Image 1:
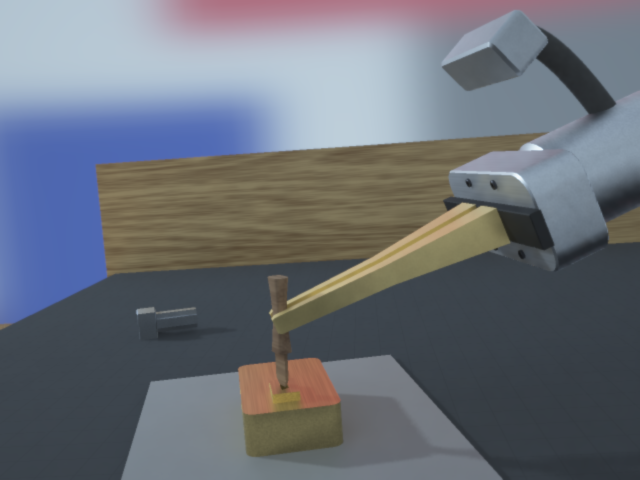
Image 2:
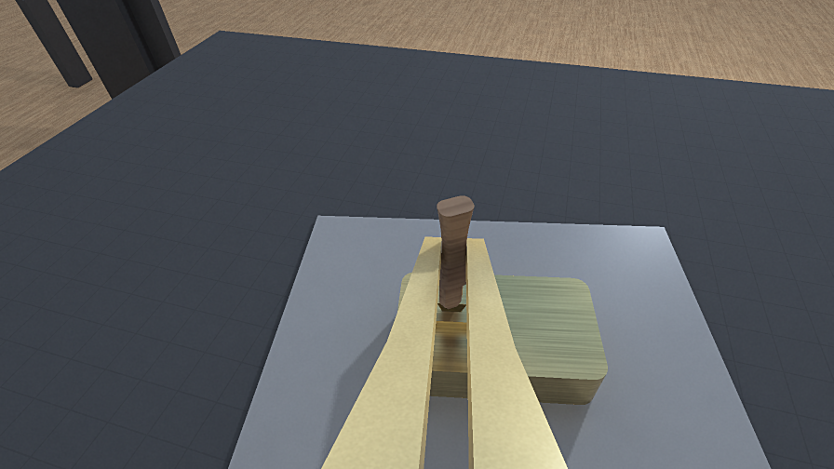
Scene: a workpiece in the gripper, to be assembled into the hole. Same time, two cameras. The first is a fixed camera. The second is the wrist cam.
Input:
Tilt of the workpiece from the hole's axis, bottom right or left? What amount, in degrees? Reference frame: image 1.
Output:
left, 1.4°

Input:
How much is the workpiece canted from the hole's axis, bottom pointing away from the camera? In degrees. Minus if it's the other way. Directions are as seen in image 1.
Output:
-0.2

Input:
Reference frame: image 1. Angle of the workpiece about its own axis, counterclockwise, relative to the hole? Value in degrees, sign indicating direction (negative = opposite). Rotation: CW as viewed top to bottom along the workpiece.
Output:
23.2
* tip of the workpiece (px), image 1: (283, 385)
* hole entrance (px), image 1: (284, 385)
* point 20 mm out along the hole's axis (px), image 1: (281, 347)
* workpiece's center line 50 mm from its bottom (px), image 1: (278, 287)
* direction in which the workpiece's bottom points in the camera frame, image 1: [0.05, 0.99, 0.11]
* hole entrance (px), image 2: (451, 307)
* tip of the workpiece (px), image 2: (451, 306)
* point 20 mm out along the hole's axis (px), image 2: (452, 275)
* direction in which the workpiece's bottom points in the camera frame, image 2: [0.02, 0.69, 0.72]
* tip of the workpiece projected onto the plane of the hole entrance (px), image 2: (451, 307)
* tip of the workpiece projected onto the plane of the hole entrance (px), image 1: (283, 385)
